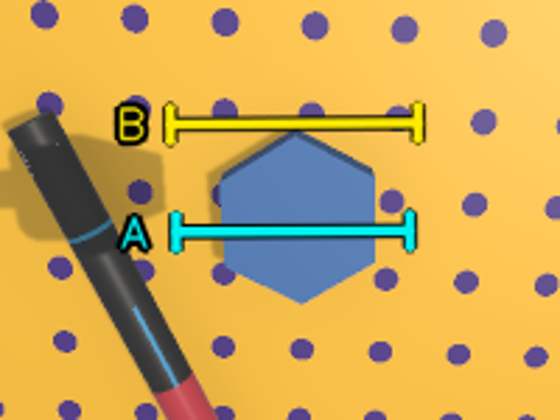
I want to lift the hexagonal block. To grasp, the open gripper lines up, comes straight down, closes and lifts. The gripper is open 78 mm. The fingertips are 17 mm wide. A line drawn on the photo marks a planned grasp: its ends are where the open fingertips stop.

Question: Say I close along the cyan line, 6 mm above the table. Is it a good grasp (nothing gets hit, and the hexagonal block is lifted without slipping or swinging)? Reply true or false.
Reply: true
